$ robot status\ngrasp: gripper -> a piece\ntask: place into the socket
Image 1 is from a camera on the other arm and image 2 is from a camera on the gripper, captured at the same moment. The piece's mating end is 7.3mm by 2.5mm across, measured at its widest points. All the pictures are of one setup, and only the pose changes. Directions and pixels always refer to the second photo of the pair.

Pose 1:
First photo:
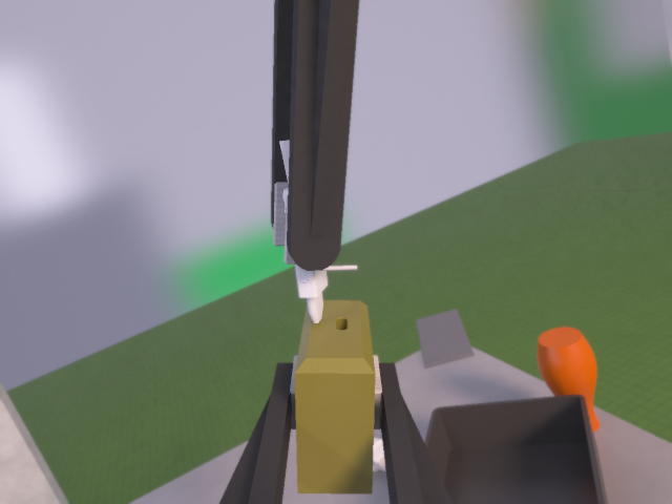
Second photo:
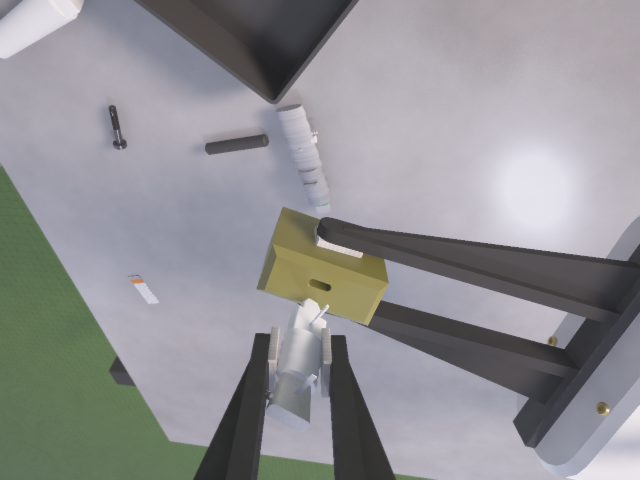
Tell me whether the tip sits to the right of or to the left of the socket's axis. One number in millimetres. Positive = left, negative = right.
2.0
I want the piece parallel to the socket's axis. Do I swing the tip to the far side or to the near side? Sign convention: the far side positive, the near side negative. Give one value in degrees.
5
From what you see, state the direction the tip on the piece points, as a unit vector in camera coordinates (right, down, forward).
[0.11, -0.50, 0.86]
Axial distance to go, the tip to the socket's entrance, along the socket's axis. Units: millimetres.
0.7 mm

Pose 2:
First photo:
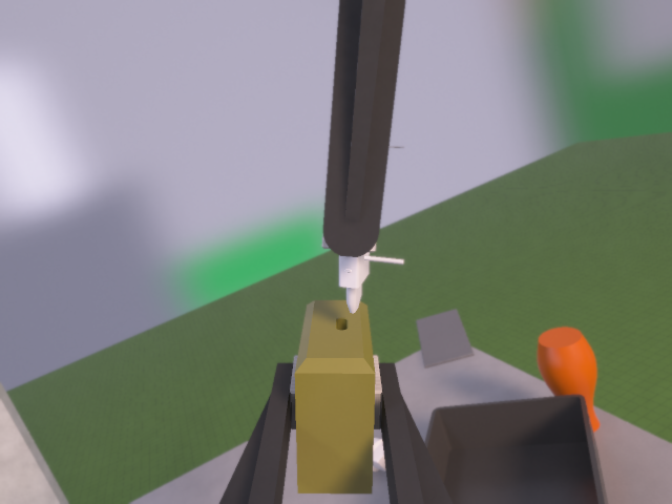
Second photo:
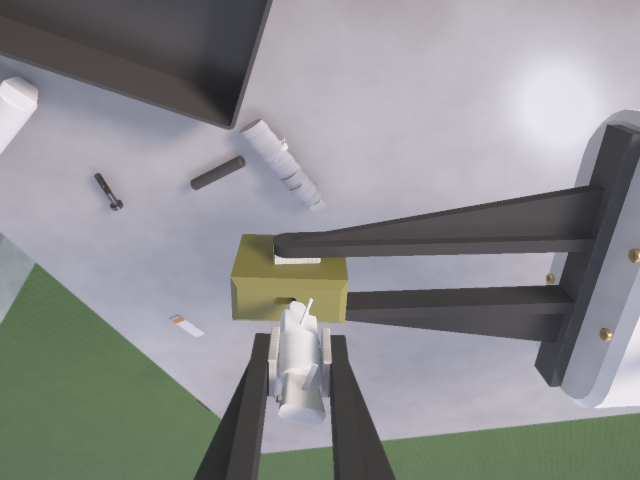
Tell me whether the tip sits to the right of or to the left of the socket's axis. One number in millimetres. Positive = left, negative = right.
-4.1
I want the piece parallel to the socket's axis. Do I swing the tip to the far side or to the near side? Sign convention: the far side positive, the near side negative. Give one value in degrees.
0
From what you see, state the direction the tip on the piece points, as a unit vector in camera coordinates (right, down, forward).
[-0.07, -0.46, 0.89]
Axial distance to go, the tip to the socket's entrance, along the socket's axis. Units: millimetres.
5.6 mm

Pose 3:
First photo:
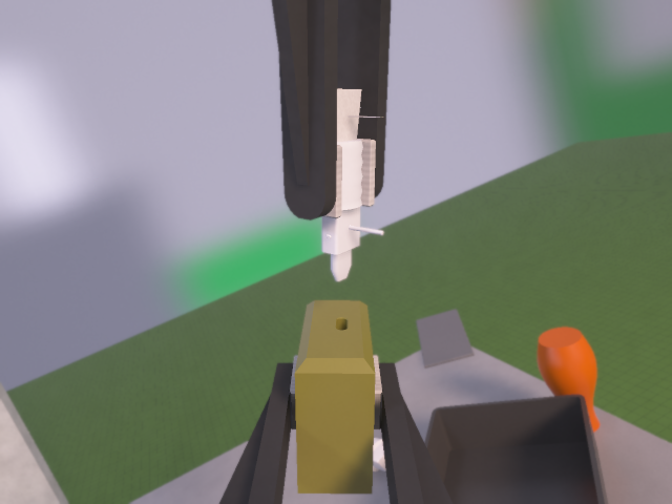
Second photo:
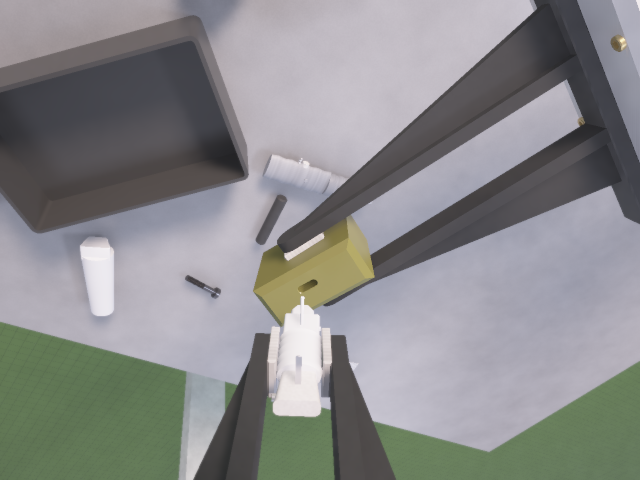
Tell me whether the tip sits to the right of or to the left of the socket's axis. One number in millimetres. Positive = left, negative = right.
1.1
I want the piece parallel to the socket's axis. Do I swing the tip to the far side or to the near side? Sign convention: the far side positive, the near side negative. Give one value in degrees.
0
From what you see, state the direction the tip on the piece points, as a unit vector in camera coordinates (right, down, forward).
[0.00, -0.40, 0.92]
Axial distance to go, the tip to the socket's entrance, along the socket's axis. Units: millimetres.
11.7 mm

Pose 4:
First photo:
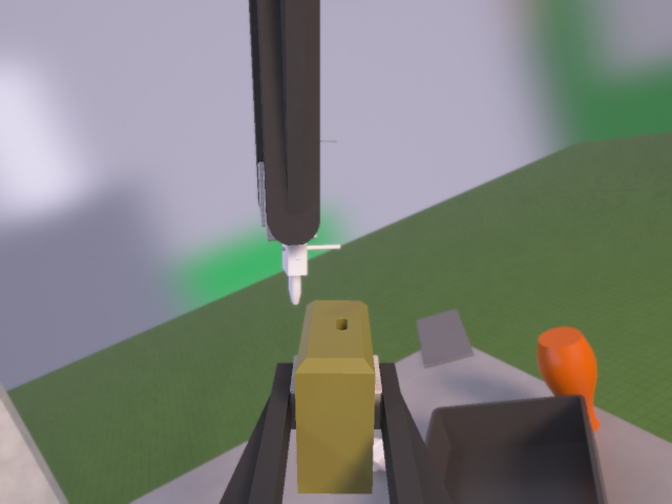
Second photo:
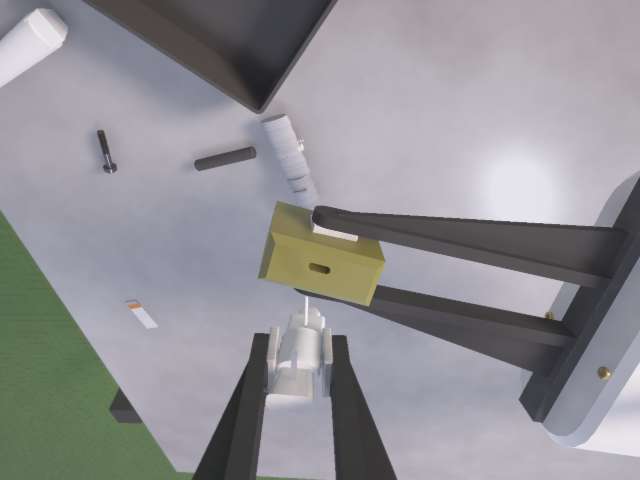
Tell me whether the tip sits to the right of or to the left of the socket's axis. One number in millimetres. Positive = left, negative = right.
3.2
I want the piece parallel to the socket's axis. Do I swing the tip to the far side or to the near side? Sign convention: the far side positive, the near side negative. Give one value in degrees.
-2
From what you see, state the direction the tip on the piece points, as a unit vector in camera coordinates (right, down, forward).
[0.08, -0.35, 0.93]
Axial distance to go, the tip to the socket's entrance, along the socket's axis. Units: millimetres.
6.0 mm

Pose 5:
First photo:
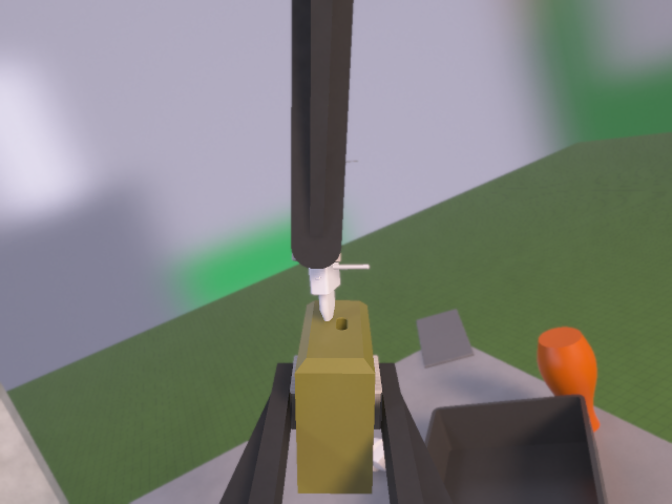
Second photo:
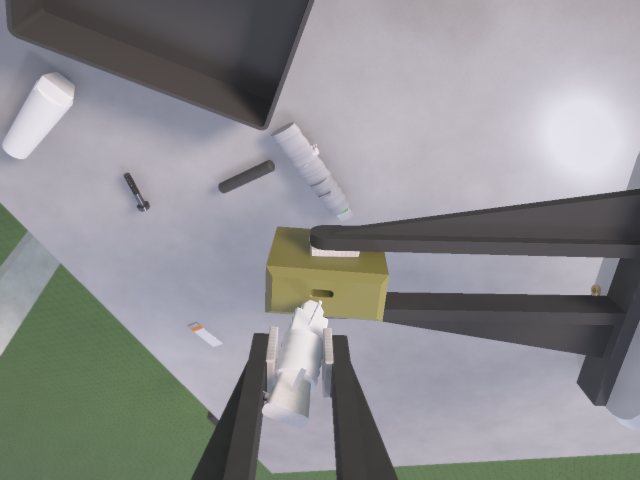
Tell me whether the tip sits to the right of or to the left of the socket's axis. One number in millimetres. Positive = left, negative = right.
2.2
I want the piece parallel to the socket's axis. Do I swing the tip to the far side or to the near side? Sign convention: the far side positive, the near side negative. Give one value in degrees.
5
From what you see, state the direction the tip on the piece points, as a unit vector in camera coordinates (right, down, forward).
[0.14, -0.48, 0.87]
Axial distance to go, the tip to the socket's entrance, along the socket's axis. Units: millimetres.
0.3 mm
